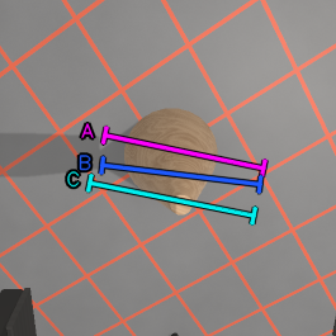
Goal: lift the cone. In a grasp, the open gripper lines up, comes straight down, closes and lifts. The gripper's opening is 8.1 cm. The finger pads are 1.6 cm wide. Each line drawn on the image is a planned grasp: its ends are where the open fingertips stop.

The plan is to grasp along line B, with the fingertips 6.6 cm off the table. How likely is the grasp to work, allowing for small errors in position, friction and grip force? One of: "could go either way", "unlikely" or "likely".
likely
